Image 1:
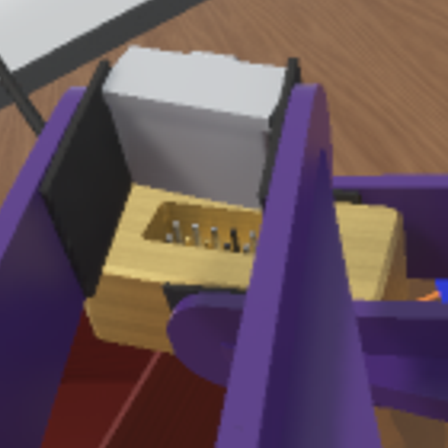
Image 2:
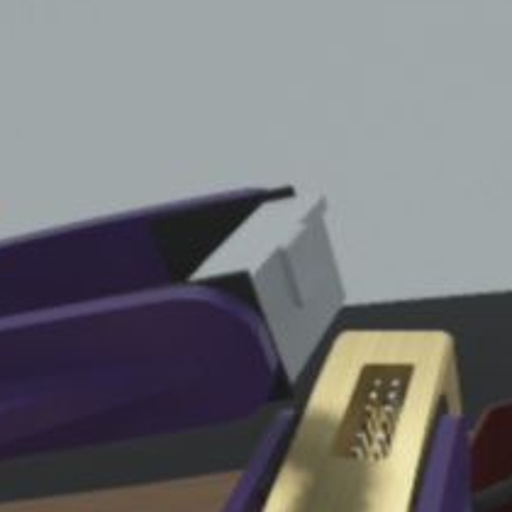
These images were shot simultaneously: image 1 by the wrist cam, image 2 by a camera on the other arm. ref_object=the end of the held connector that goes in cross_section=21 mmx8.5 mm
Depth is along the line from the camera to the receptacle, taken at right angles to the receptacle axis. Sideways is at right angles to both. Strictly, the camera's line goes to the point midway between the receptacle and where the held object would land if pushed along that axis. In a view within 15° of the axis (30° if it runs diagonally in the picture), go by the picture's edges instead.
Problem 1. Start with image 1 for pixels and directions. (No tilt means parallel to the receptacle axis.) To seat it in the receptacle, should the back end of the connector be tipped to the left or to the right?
right
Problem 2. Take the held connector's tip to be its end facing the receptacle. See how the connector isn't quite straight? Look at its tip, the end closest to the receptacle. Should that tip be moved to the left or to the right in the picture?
Left
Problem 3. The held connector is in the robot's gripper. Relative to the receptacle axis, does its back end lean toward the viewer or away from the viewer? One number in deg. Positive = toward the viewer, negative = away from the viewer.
+5
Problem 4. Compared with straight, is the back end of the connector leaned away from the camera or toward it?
Toward the camera
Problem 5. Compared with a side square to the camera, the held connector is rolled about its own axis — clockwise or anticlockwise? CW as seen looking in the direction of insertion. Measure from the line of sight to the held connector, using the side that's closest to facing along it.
clockwise
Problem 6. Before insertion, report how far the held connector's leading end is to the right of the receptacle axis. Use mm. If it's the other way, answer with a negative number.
+1
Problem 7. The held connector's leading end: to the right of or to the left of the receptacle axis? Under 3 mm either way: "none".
none
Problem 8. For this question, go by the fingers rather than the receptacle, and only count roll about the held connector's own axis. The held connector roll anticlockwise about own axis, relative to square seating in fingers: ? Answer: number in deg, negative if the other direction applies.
-14
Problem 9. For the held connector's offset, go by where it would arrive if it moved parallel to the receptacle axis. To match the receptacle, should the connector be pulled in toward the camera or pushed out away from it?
Pushed out
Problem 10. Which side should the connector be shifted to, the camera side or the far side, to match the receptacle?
The far side, 9 mm.
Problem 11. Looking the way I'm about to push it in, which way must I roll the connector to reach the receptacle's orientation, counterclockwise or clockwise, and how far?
Counterclockwise, 6°.
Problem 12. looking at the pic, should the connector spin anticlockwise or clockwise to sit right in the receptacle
anticlockwise
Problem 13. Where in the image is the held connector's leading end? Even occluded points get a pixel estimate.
[217, 177]
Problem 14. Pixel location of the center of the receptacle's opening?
[218, 228]
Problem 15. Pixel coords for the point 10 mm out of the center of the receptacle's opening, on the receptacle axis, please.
[206, 173]
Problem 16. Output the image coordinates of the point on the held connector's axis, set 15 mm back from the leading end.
[194, 83]
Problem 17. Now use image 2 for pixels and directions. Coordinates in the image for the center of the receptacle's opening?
[374, 407]
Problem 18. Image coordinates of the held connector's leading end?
[292, 341]
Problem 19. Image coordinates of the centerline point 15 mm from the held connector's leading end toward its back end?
[257, 240]
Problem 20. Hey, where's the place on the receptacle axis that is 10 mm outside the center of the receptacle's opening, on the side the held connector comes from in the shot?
[362, 352]
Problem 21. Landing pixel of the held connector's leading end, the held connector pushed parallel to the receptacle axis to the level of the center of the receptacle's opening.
[318, 429]
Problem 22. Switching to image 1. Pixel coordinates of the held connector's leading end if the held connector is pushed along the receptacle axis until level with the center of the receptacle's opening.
[236, 268]
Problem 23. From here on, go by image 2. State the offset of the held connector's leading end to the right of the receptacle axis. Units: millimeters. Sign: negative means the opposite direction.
-9
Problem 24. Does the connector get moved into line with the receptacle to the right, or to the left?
right
